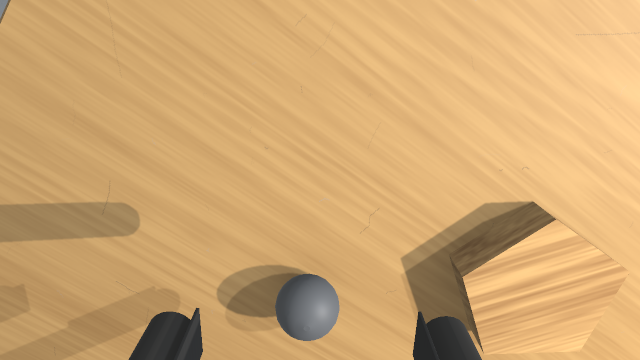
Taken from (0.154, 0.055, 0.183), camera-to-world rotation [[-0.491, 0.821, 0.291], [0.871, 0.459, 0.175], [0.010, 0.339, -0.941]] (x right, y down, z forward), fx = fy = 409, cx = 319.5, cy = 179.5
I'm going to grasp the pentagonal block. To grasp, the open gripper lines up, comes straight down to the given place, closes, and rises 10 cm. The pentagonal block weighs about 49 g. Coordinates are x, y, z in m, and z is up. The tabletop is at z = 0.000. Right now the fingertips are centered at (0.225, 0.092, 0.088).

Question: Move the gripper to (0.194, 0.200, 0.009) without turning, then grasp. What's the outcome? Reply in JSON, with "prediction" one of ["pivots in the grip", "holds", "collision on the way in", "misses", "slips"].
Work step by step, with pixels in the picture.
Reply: Open fingertips: (471, 260) and (595, 263)
Their height above the table: 0.009 m
Way in: a finger hits the pentagonal block at (629, 271).
Answer: {"prediction": "collision on the way in"}

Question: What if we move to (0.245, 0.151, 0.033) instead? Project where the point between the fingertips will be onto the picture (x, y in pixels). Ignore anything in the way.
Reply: (401, 332)
